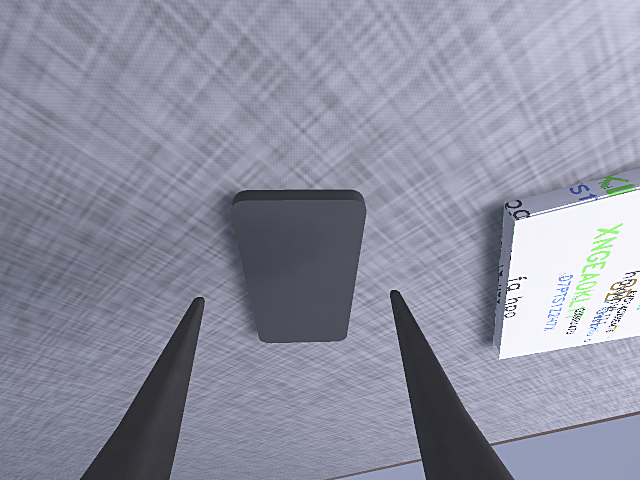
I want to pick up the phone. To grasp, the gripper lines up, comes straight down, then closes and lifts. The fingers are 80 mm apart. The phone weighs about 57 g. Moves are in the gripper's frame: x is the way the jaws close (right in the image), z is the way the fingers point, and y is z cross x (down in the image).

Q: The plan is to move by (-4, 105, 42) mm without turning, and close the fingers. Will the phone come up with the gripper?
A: Yes.

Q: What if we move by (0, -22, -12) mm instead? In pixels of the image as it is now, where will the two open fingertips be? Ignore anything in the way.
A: (180, 292) and (405, 284)

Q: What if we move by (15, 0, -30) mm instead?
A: (228, 365) and (446, 356)

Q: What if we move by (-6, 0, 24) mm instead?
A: (202, 258) and (369, 252)

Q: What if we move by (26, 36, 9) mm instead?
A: (274, 322) and (425, 317)
